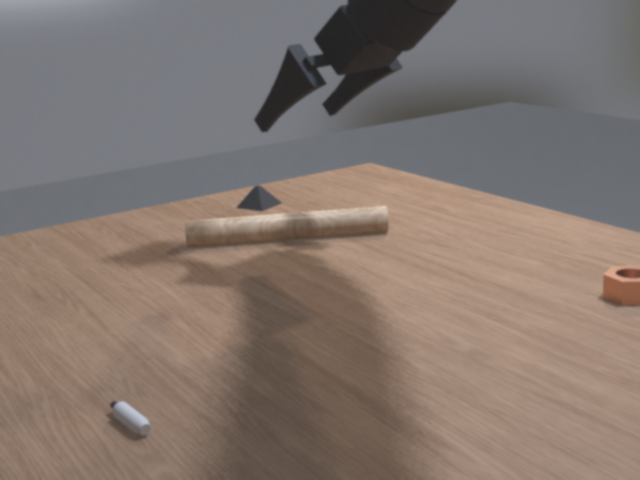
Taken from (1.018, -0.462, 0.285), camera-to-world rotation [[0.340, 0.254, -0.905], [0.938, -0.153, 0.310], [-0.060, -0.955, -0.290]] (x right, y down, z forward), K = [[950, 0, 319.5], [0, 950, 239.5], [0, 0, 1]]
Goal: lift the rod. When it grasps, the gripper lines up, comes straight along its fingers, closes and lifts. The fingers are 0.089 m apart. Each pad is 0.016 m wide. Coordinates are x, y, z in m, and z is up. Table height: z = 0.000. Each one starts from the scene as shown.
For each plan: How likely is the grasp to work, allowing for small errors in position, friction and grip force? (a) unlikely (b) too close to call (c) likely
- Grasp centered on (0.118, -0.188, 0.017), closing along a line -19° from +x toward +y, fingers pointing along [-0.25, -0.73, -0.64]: c
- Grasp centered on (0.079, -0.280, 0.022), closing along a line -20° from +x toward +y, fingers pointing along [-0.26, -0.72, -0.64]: c
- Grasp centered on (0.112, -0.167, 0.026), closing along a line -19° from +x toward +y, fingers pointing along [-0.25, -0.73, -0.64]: b
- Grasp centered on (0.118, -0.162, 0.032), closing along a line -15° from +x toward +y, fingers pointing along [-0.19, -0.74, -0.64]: a
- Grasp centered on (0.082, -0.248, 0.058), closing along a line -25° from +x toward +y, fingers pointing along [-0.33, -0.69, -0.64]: a
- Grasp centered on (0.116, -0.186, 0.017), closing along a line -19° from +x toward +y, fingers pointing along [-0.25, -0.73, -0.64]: c
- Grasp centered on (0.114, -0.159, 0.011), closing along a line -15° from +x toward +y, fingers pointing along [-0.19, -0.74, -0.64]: c
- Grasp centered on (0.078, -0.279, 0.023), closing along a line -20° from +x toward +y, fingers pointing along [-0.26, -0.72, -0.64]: c
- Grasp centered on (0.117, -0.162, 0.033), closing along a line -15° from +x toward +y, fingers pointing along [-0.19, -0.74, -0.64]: a
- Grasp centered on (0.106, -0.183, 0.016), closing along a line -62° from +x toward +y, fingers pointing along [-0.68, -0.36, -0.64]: a
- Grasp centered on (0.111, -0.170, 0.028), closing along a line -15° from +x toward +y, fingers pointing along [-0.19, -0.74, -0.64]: a
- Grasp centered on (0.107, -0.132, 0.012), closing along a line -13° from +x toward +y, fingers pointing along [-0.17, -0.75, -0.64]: c
